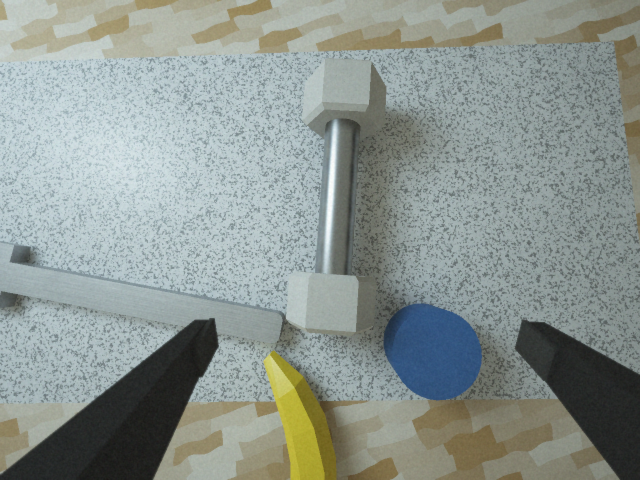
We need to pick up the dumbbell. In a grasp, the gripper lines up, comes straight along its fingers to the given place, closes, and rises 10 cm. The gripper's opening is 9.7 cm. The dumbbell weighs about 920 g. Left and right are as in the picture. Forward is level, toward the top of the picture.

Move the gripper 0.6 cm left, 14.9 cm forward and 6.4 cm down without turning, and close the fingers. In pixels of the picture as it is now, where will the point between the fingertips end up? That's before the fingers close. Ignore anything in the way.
(337, 51)

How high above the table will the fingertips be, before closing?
5.6 cm

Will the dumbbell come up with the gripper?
No
